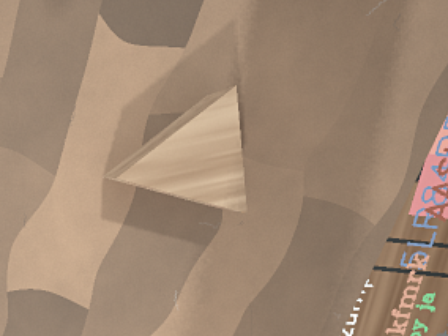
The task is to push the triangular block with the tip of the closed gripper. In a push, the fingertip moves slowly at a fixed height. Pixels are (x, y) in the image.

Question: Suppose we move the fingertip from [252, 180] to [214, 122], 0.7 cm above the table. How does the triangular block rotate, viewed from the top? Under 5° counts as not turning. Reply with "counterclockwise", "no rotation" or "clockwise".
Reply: counterclockwise

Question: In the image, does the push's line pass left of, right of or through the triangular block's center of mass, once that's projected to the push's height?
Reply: Right of it

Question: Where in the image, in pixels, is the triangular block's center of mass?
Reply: [186, 160]

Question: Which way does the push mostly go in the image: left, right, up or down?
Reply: up
